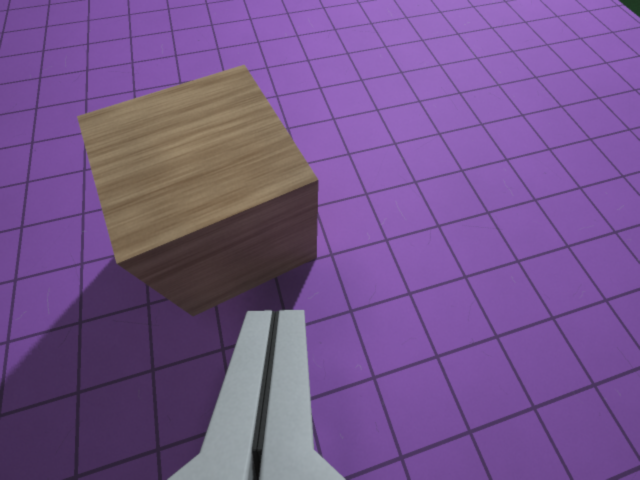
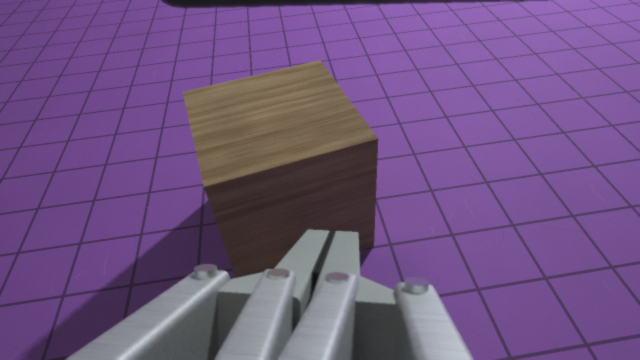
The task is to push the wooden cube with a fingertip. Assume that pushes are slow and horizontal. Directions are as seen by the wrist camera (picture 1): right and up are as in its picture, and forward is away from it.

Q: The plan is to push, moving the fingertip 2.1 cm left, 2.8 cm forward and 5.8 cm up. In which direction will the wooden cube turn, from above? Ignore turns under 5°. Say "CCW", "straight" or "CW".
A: CCW

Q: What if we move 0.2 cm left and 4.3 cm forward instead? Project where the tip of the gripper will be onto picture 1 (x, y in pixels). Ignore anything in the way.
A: (286, 306)

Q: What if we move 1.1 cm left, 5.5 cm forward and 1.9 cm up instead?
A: (269, 260)
